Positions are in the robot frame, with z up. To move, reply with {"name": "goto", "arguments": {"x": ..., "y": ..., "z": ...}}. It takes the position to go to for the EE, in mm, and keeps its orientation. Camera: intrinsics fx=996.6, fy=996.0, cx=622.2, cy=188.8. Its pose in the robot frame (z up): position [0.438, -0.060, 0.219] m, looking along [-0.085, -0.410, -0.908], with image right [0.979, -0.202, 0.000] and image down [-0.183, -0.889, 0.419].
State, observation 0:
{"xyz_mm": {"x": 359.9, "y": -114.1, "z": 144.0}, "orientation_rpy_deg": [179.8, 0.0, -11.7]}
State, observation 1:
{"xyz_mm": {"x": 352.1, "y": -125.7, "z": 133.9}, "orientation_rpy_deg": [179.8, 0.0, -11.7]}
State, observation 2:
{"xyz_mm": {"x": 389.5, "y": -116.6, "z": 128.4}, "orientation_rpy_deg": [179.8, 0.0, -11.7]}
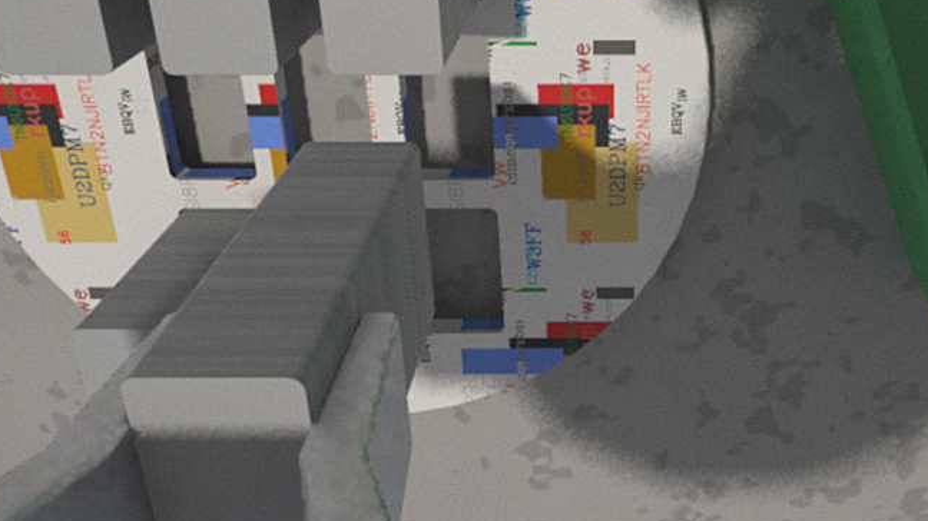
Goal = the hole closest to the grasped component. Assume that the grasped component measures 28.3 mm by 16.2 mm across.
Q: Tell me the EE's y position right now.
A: -116.6
